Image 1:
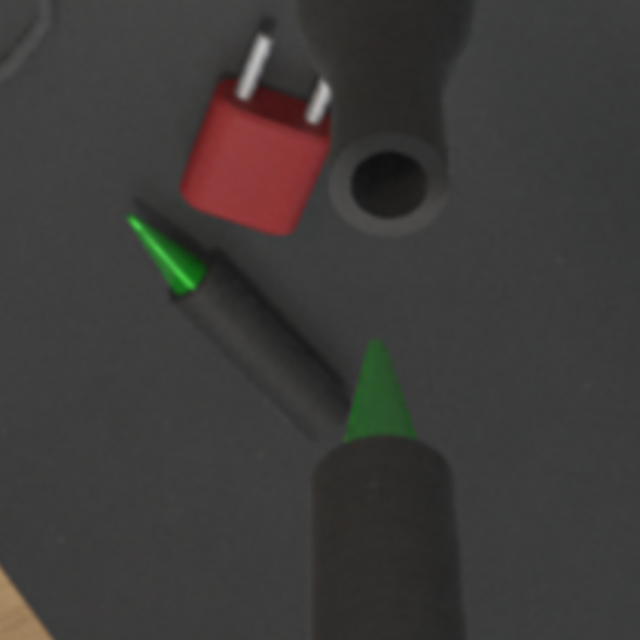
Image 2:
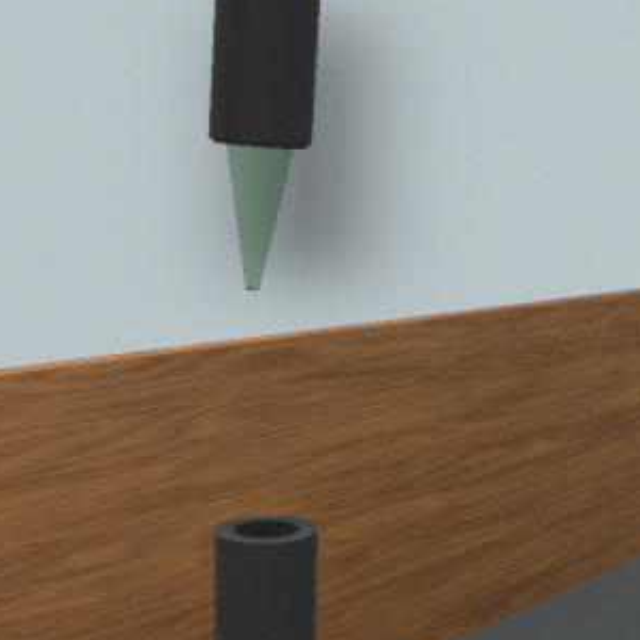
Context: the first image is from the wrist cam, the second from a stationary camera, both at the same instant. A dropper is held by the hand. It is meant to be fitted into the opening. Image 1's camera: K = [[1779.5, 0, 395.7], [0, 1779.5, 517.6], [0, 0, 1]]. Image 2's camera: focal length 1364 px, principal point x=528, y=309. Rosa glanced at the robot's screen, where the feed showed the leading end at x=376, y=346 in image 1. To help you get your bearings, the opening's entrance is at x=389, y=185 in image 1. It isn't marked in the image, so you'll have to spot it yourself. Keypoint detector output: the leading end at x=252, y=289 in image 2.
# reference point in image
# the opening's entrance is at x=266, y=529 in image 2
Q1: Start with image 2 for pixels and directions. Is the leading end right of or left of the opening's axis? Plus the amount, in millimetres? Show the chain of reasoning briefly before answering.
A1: Leading end at x=252, y=289, opening at x=266, y=529
Gap along the axis ≈ 43.9 mm
Pushed straight in, it lands at x=250, y=527
Its miss has a component of 16.2 px left
Scale that way ≈ 5.57 px/mm
Offset = 16.2 / 5.57 = 2.9 mm
Final answer: 2.9 mm left
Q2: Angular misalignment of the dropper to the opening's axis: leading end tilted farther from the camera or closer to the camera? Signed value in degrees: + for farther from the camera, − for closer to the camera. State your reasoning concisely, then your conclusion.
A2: If it were straight, the dropper would be seen about 84° from end-on
It's seen about 82° from end-on
Its back end leans 84 - 82 = 2° closer to the camera, so its leading end points farther from the camera
Final answer: 2
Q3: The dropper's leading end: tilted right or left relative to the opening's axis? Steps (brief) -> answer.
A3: Leading end at x=252, y=289
30 mm back along its center line: x=261, y=121
If it were straight, that would be at x=253, y=120
The difference has a component of 7.5 px right
At about 5.77 px/mm, that's 7.5 / 5.77 = 1.3 mm
Its back end leans asin(1.3 / 30) = 2° that way, so its leading end points left
Final answer: left
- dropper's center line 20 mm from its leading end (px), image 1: x=381, y=449
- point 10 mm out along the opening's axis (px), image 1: x=389, y=221
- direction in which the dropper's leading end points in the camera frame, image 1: [-0.03, -0.72, 0.69]
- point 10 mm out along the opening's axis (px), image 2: x=267, y=475
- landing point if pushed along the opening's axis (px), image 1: x=375, y=171
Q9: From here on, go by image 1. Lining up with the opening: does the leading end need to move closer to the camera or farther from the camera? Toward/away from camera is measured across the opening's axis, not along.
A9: farther
